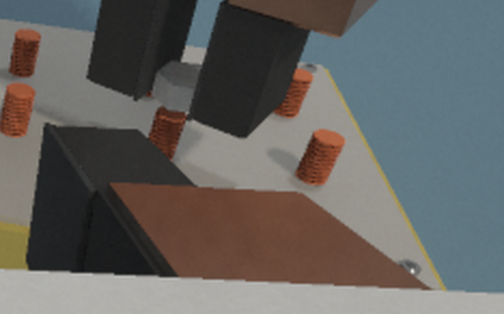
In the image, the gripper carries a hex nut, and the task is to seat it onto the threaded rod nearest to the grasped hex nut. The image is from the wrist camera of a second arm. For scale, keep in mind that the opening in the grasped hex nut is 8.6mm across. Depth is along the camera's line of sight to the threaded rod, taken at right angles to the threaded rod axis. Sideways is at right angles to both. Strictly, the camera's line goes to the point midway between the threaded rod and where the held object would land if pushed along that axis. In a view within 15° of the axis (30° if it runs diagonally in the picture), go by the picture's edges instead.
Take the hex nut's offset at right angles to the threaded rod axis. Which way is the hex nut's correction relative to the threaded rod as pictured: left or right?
Left

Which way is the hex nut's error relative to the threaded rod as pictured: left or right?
Right

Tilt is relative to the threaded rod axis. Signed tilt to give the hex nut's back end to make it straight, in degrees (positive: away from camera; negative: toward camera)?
+4°

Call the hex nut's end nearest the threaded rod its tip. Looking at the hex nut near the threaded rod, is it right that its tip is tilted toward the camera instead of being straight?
No

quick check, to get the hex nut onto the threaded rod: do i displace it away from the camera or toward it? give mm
away from the camera, 1.9 mm

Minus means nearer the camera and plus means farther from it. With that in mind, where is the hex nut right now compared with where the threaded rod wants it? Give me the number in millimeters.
-1.9 mm

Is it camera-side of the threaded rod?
Yes.
